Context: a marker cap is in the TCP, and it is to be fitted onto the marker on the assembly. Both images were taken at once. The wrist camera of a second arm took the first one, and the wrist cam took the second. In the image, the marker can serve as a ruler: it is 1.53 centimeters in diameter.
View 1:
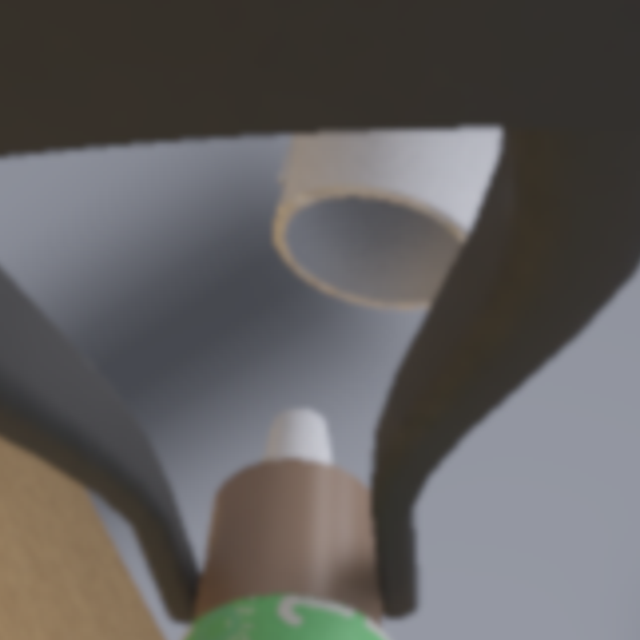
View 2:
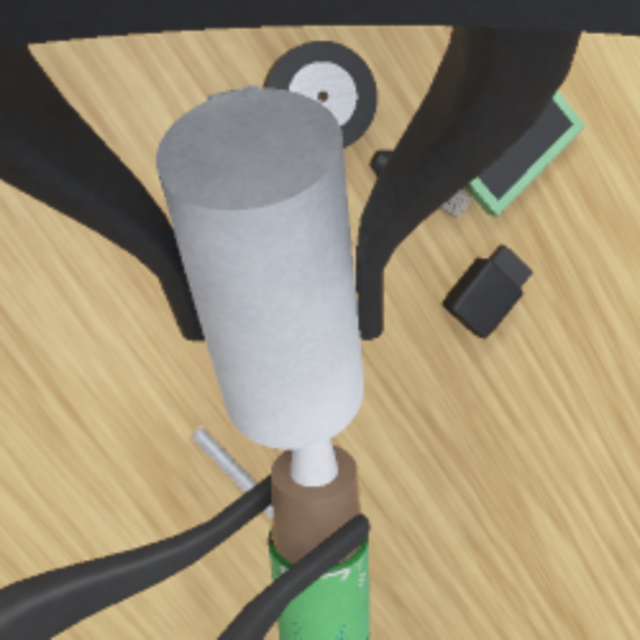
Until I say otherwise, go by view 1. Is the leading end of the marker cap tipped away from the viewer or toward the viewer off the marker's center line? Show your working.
Leading end at [376, 252]
10 mm back along its center line: [398, 168]
If it were straight, that would be at [378, 185]
The difference has a component of 20.4 px toward the viewer
At about 8.17 px/mm, that's 20.4 / 8.17 = 2.5 mm
Its back end leans asin(2.5 / 10) = 14° that way, so its leading end points away from the viewer
So: away
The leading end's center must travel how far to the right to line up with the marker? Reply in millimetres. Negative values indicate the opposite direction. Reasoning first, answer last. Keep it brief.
Leading end at [376, 252], marker at [299, 426]
Gap along the axis ≈ 14.1 mm
Pushed straight on, it lands at [374, 360]
Its miss has a component of 72.0 px to the right
Scale that way ≈ 11.68 px/mm
Offset = 72.0 / 11.68 = 6.2 mm
So: -6.2
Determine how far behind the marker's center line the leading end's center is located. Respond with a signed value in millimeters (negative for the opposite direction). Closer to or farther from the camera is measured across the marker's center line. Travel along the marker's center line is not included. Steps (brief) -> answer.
View 1: leading end at [376, 252], marker at [299, 426]
View 2: leading end at [293, 390], marker at [311, 422]
Let g be the gap along the axis, d the offset away from view 1's camera, and s the offset to the right in view 1
s ≈ 6.2 mm
In view 1 it looks 16.4 mm out along the axis: 0.74 g - 0.68 d + 0.02 s = 16.4
In view 2 it looks 4.5 mm out along the axis: 0.78 g + 0.43 d - 0.46 s = 4.5
Solving: g = 14.1 mm, d = -8.5 mm
So: -8.5
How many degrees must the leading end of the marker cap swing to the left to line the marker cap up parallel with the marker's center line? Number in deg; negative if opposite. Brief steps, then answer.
Leading end at [376, 252]
10 mm back along its center line: [398, 168]
If it were straight, that would be at [378, 185]
The difference has a component of 19.0 px to the right
At about 10.78 px/mm, that's 19.0 / 10.78 = 1.8 mm
Its back end leans asin(1.8 / 10) = 10° that way, so its leading end points to the left
So: -10
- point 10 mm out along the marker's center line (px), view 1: [304, 348]
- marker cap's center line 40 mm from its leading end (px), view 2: [253, 172]
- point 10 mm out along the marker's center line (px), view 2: [308, 369]
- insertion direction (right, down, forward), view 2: [0.00, 0.71, 0.71]
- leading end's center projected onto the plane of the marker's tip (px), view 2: [299, 468]
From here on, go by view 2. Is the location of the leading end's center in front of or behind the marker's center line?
in front
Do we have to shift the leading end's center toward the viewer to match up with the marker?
no
